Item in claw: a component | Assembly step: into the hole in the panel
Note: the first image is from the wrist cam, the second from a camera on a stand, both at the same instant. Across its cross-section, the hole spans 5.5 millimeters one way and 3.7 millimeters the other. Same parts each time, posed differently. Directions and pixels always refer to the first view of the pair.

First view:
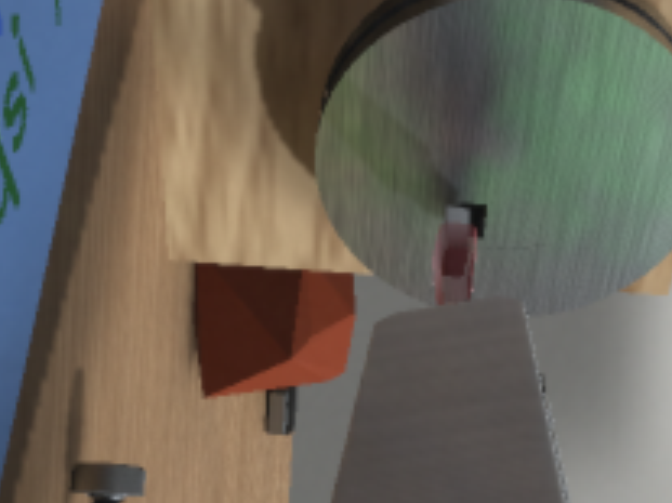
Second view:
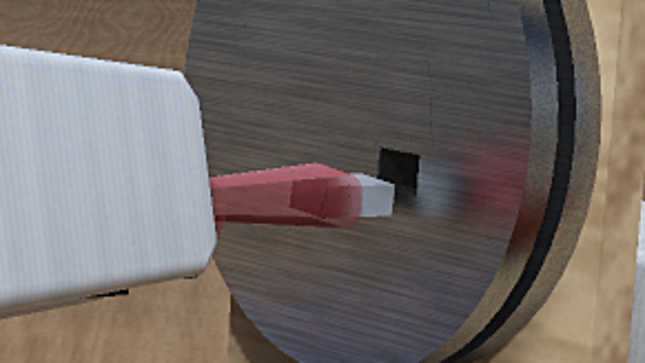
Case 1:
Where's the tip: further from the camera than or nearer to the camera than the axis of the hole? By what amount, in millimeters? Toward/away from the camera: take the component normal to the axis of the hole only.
Nearer, 1 mm
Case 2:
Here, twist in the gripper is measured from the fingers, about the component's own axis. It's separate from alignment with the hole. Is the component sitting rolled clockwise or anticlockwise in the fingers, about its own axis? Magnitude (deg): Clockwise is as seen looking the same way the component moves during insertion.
Clockwise, 23°
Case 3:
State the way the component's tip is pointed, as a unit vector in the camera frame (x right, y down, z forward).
[-0.01, -0.68, 0.73]
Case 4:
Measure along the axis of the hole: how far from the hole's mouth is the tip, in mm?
2 mm

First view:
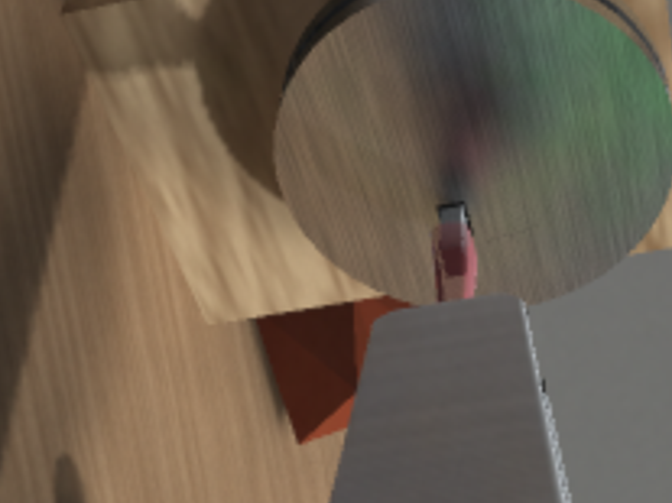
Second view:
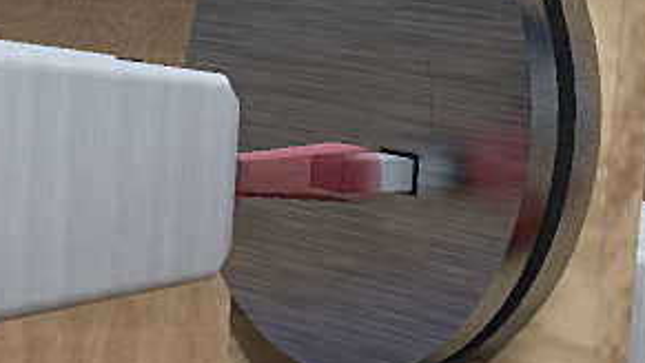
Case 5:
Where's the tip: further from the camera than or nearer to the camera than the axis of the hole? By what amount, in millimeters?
0 mm
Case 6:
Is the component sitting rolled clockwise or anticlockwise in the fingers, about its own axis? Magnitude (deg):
0°
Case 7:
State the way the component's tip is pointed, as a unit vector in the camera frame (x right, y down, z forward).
[-0.01, -0.68, 0.73]
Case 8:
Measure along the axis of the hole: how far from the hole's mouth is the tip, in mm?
0 mm
